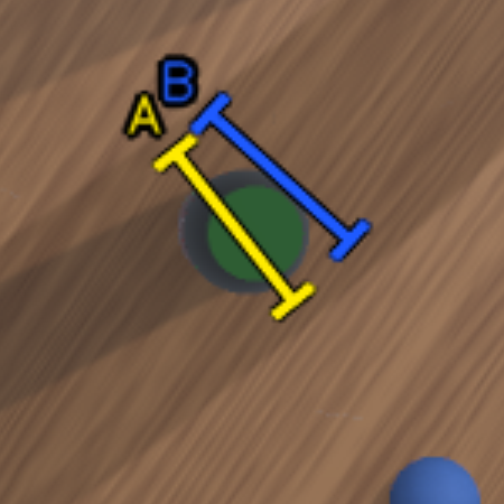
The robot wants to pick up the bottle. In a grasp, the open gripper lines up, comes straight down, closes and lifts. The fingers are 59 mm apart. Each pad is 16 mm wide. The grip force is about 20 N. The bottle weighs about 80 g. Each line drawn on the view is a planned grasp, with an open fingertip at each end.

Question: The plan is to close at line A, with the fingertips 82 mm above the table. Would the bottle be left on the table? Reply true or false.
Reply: false
